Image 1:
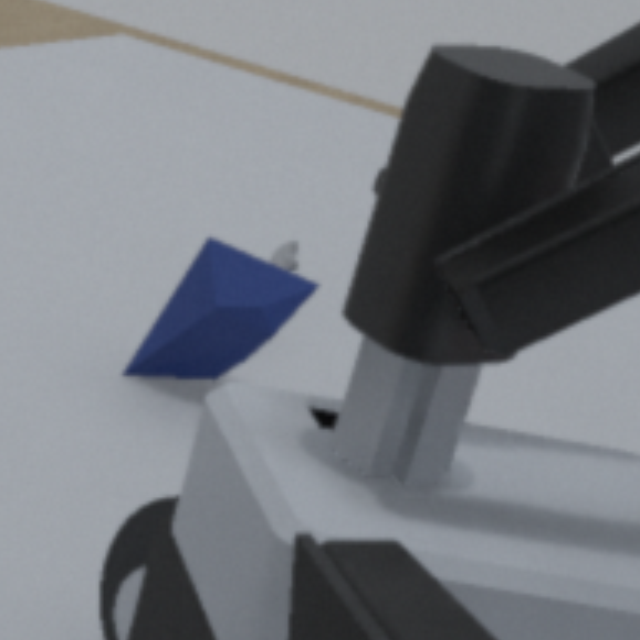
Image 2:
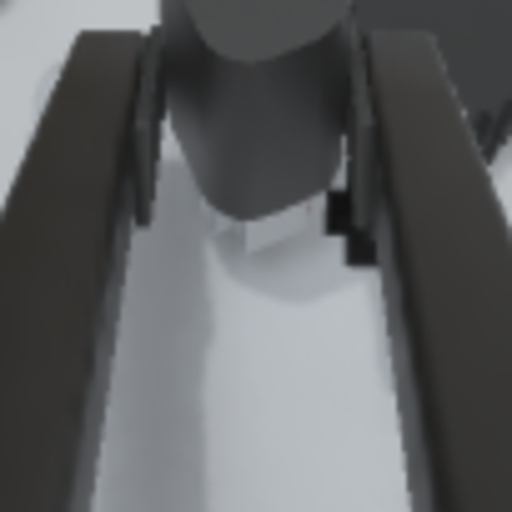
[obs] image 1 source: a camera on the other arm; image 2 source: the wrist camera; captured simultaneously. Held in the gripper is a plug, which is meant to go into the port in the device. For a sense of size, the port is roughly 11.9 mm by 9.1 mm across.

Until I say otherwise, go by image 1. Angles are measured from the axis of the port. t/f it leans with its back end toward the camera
true

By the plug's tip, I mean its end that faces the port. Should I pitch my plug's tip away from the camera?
No.

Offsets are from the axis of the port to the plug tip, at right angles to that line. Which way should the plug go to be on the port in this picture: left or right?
left

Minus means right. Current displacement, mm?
-4 mm

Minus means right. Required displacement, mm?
4 mm

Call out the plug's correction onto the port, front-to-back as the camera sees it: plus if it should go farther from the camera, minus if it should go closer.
+13 mm

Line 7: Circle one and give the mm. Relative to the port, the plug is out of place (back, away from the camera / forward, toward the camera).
Forward, toward the camera, 13 mm

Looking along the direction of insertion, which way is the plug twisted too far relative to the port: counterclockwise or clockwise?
counterclockwise

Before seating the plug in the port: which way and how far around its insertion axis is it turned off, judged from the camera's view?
counterclockwise 27°

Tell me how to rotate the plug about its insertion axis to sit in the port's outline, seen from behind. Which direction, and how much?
Clockwise, 27 degrees
